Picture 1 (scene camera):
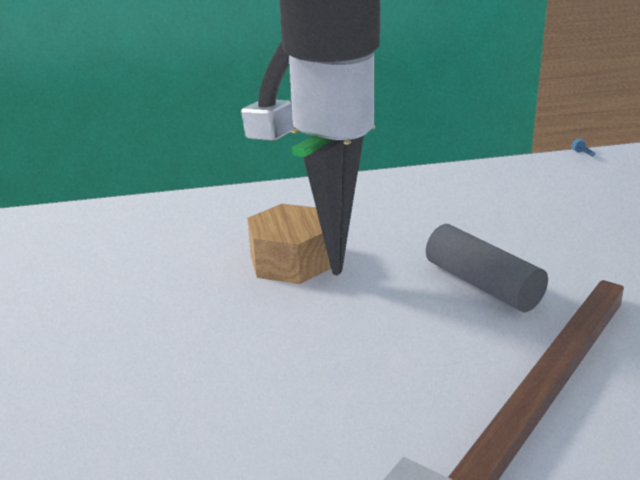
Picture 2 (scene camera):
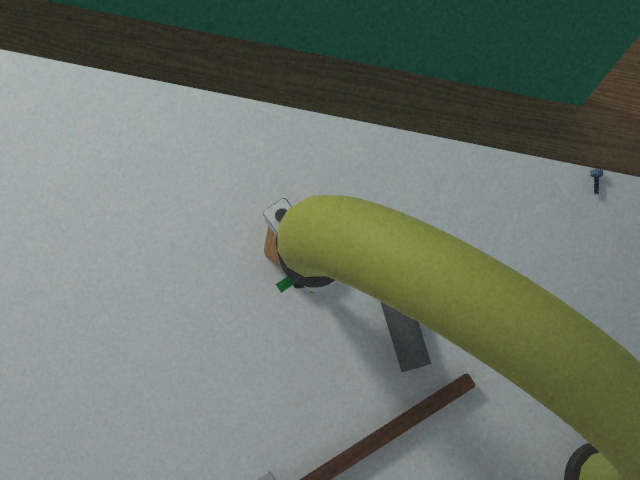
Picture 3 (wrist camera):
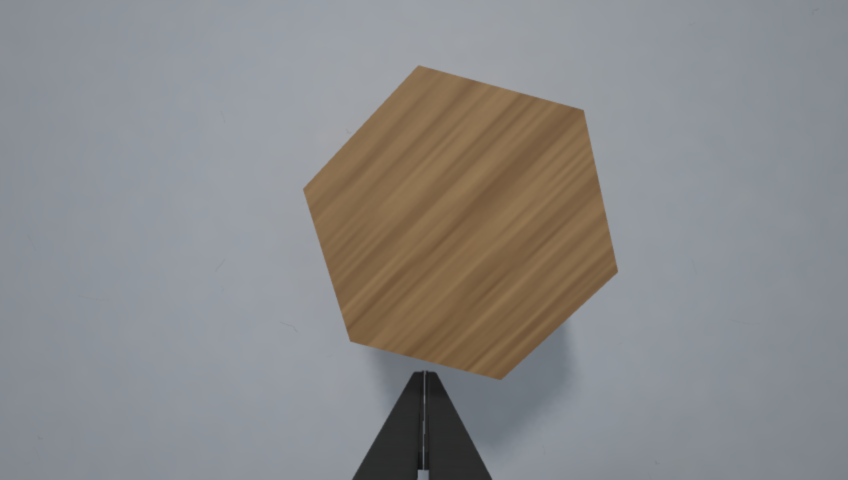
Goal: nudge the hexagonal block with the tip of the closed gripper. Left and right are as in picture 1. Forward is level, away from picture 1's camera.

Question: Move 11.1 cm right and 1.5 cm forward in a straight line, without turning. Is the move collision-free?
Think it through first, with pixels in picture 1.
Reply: Path of the gripper's tip: (337, 273) to (471, 260)
Height above the table: 0.8 cm to 0.8 cm
After 7.2 cm, a finger hits the rod at (430, 249).
Answer: No
